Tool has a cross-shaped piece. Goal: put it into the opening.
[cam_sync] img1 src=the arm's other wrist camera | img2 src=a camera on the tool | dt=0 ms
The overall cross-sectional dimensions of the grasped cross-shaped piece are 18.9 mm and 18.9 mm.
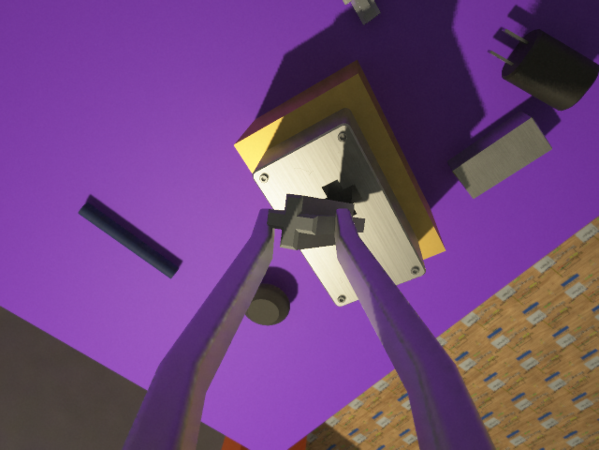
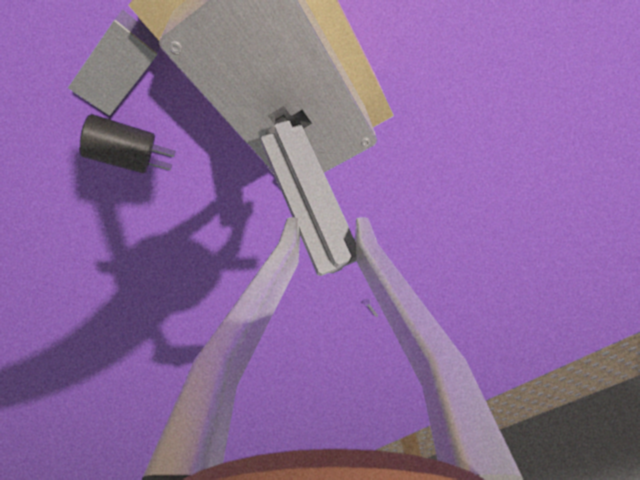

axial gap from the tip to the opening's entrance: 13 mm
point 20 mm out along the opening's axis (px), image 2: (290, 151)
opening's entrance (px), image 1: (339, 200)
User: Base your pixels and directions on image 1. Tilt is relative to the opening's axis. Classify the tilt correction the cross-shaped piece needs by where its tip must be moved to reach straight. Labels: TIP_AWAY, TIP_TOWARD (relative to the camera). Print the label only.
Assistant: TIP_TOWARD
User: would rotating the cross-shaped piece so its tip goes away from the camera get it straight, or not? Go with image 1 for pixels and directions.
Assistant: no
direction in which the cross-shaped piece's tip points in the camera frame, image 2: [-0.39, -0.89, 0.24]
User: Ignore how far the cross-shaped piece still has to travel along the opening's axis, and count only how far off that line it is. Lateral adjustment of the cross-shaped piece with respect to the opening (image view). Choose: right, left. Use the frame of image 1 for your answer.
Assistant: Left
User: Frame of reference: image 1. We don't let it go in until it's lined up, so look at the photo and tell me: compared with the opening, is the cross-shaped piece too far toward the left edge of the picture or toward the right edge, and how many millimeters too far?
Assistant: Toward the right edge, 4 mm
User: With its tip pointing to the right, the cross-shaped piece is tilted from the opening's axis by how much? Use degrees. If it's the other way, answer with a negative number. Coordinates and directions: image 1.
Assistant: 17
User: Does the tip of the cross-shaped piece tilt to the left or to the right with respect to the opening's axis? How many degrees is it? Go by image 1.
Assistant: right, 17°
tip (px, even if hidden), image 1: (346, 222)
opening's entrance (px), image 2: (288, 127)
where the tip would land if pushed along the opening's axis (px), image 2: (279, 117)
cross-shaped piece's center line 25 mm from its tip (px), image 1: (329, 222)
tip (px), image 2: (280, 133)
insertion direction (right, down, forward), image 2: [-0.11, -0.72, 0.68]
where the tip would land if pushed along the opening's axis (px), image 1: (346, 210)
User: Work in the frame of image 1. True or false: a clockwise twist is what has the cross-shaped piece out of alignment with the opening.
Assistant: True
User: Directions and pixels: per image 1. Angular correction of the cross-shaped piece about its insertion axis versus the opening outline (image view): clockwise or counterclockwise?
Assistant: counterclockwise
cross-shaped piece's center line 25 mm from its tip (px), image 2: (301, 181)
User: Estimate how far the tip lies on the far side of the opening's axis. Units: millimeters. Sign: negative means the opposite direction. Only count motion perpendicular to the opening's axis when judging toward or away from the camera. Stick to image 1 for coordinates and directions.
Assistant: 5
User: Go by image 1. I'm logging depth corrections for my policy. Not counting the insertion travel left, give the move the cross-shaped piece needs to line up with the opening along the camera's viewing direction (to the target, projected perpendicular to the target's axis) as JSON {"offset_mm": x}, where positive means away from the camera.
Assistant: {"offset_mm": -5}
